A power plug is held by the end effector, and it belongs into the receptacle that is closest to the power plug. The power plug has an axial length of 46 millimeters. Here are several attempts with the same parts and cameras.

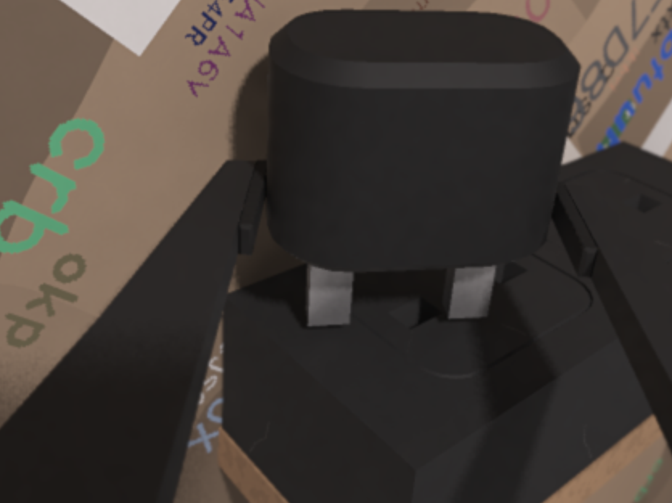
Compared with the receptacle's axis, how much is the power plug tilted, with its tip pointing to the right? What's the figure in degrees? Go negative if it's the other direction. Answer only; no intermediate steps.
0

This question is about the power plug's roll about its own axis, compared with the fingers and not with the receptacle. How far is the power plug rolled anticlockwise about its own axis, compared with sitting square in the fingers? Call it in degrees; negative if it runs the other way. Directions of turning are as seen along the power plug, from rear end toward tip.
9

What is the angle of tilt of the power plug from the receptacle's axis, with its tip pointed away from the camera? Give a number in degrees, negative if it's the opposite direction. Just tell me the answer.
2

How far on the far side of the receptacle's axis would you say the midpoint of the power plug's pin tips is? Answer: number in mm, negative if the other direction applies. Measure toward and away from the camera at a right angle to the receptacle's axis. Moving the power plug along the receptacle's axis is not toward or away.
-12.7

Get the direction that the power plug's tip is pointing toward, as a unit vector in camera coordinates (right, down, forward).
[-0.07, 0.89, 0.44]

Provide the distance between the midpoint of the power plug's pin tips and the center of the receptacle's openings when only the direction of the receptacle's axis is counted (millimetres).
2.1 mm

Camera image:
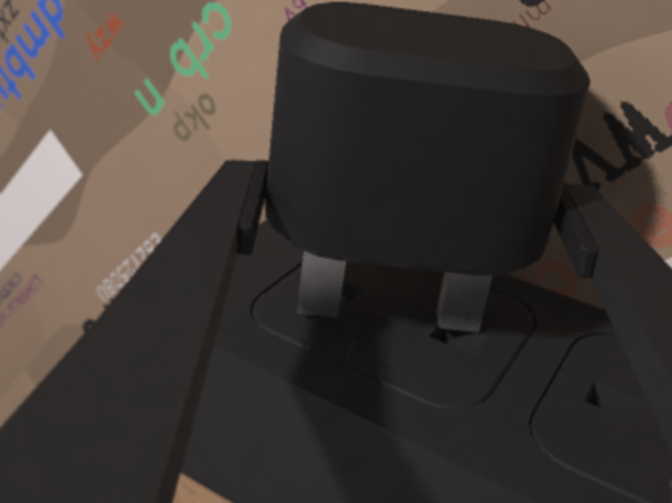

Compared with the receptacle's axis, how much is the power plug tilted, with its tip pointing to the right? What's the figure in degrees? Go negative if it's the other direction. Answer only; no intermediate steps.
-3

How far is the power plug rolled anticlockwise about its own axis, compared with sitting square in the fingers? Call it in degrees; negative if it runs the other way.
0

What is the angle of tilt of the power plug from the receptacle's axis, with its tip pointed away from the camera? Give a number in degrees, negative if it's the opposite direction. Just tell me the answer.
1

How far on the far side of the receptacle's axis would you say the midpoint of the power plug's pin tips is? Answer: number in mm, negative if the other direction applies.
-2.9

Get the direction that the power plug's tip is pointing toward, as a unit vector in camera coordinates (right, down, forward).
[-0.13, 0.90, 0.42]

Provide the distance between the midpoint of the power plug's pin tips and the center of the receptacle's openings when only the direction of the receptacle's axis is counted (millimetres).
0.9 mm
